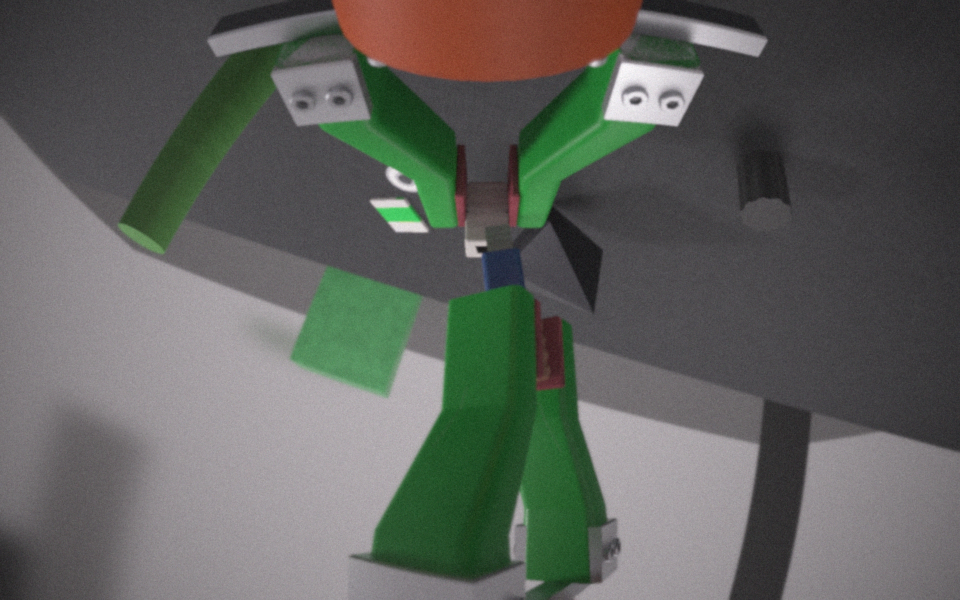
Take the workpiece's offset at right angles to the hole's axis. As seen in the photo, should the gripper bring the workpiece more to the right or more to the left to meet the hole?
It should bring it more to the left.

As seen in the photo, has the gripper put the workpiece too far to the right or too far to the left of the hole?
It has put it too far to the right.

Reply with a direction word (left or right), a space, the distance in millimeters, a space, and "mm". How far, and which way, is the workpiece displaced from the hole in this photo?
right 3.1 mm

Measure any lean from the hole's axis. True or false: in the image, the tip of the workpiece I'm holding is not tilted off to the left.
False

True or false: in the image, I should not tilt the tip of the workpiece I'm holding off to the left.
True

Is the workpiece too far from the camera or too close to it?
Too close to the camera, by 14.4 mm.
